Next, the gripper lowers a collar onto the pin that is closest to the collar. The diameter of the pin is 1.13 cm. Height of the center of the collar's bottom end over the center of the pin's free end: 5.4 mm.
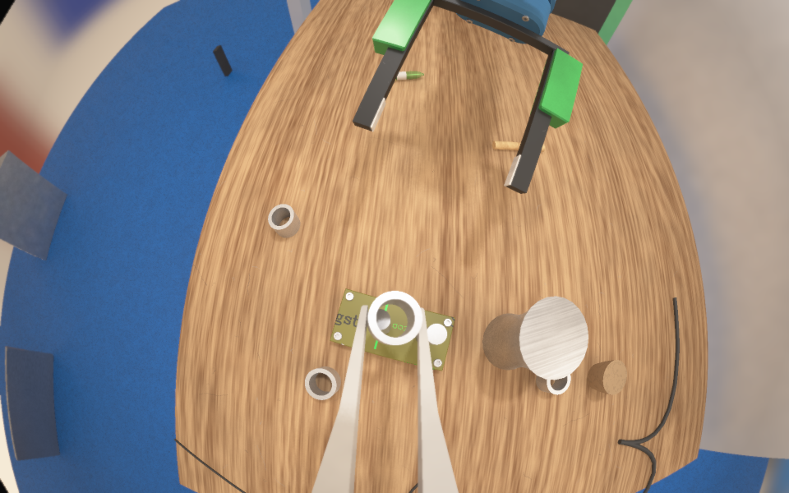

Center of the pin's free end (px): (380, 319)
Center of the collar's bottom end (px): (390, 321)
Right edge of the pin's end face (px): (390, 319)
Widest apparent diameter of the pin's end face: 21 px
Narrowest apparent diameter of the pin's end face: 21 px
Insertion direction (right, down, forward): [-0.04, 0.31, 0.95]
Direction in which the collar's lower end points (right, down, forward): [-0.16, 0.31, 0.94]
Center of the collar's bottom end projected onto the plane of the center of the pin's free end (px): (390, 322)
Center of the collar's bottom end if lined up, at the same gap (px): (379, 318)

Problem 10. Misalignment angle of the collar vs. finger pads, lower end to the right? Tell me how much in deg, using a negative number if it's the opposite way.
-7

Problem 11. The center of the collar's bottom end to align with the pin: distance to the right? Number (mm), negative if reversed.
-5.6

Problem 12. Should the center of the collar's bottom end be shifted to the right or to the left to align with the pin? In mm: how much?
Left, 5.6 mm

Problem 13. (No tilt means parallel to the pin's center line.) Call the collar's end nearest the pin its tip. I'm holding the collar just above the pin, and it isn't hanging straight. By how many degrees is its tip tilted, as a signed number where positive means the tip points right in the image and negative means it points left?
-7°

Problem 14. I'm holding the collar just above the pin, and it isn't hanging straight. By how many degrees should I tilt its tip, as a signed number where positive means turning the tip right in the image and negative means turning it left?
7°
